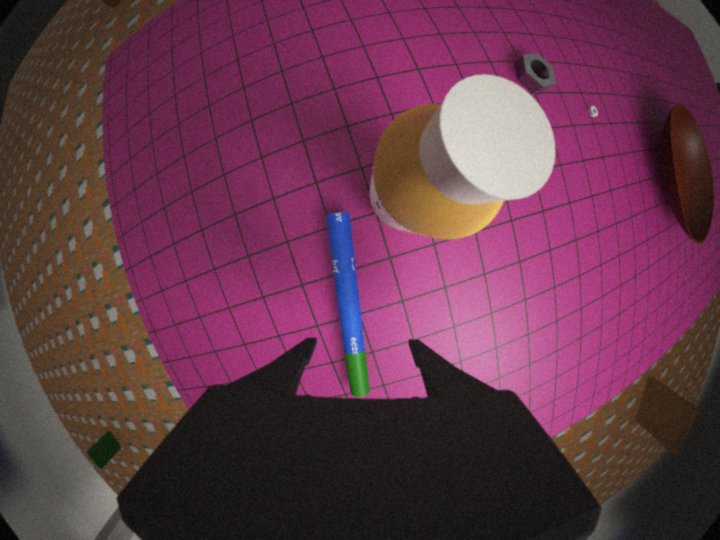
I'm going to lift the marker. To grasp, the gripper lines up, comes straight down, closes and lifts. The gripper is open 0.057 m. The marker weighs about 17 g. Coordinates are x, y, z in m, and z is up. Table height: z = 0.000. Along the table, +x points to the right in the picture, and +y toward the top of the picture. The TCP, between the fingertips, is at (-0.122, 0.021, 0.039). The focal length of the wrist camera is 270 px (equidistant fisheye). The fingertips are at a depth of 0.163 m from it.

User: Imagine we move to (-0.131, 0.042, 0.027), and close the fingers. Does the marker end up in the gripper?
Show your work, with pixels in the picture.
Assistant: Open fingertips: (303, 301) and (392, 303)
Their height above the table: 0.027 m
Way in: clear.
Between the pads: nothing. They close 0.011 m short of it.
Answer: No.
